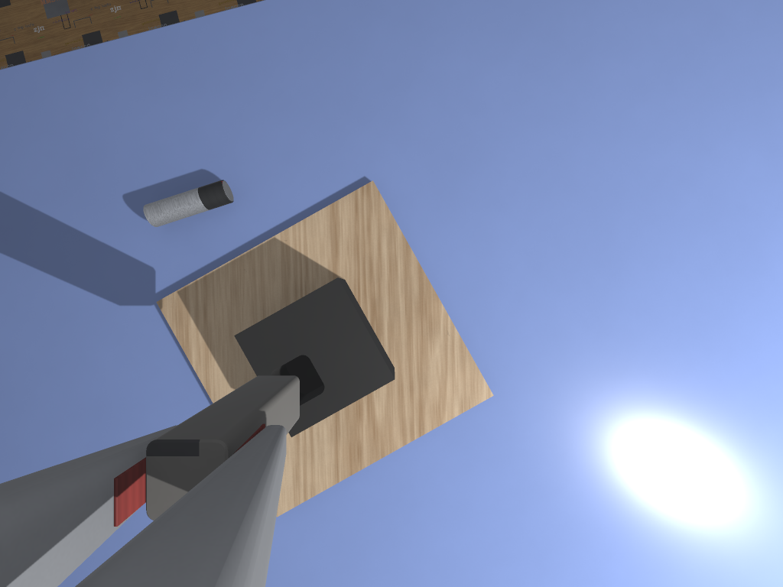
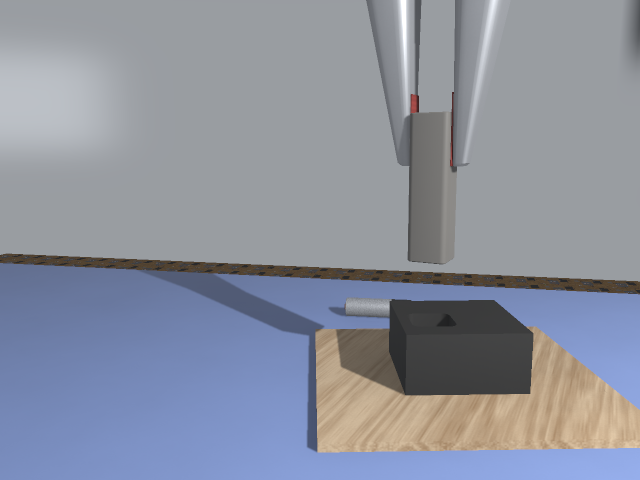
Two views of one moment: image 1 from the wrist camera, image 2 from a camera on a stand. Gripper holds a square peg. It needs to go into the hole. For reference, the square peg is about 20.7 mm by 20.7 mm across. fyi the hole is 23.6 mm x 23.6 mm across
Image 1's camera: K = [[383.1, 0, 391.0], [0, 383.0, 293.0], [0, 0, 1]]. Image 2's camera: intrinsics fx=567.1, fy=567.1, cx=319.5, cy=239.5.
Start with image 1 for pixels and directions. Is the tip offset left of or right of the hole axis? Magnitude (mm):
Left, 1.1 mm
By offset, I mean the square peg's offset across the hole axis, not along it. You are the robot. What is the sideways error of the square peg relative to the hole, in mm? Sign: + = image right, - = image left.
-1.1 mm
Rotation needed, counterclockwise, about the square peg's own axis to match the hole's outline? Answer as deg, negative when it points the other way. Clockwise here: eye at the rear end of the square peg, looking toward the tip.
29.3
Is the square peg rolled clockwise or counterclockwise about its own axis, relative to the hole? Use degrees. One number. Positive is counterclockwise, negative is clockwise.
-29.3
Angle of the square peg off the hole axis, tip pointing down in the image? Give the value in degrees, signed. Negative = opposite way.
0.0
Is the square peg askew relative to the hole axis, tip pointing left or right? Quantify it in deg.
0.0°
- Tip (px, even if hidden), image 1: (277, 398)
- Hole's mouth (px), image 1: (297, 381)
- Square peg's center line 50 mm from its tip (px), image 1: (230, 440)
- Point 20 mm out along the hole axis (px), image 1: (287, 391)
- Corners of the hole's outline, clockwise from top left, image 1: (267, 373), (305, 352), (327, 390), (289, 411)
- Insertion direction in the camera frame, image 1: [0.00, 0.00, 1.00]
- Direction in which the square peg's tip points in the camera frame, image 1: [0.00, 0.00, 1.00]
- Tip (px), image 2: (431, 259)
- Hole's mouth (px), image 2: (431, 319)
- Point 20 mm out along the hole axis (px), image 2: (432, 283)
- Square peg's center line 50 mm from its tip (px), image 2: (433, 165)
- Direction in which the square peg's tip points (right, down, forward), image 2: [0.01, 0.99, 0.16]
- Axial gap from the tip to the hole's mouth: 33.2 mm
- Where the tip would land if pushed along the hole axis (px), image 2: (429, 319)
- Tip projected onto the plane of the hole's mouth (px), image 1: (295, 381)
